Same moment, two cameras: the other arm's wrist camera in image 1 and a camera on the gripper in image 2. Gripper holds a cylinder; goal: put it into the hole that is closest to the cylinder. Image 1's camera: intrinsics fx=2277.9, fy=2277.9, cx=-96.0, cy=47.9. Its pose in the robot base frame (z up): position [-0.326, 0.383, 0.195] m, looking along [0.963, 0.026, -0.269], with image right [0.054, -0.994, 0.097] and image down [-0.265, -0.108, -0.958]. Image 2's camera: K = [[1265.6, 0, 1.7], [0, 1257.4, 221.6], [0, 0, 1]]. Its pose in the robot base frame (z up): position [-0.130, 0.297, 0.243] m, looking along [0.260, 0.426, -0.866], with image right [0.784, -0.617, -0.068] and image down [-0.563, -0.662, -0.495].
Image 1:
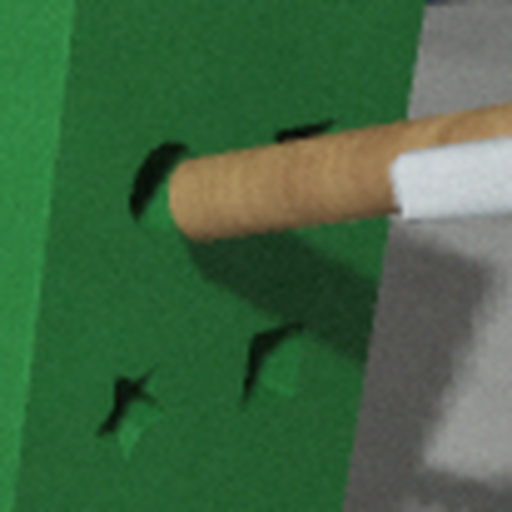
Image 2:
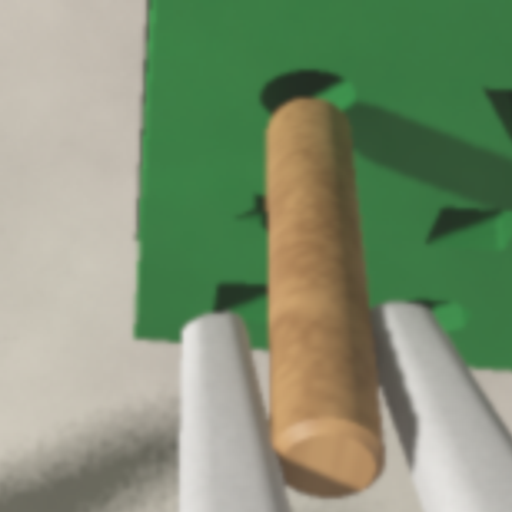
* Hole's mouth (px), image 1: (163, 186)
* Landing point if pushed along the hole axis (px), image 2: (309, 99)
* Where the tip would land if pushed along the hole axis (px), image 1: (164, 189)
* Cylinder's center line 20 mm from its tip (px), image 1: (310, 182)
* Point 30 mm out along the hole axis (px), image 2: (305, 296)
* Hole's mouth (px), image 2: (307, 97)
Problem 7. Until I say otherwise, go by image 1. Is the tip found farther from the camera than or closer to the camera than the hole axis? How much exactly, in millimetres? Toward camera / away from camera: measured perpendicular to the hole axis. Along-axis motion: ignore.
0.4 mm farther
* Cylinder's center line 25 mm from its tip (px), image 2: (315, 238)
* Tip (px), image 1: (192, 201)
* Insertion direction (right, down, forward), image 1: [-0.66, -0.26, 0.70]
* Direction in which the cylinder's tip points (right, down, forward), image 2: [0.17, -0.57, 0.80]
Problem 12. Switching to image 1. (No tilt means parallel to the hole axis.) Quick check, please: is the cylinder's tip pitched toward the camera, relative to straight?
No
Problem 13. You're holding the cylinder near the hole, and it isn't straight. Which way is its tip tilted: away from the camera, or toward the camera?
away
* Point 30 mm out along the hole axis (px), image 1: (347, 263)
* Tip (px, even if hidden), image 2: (308, 129)
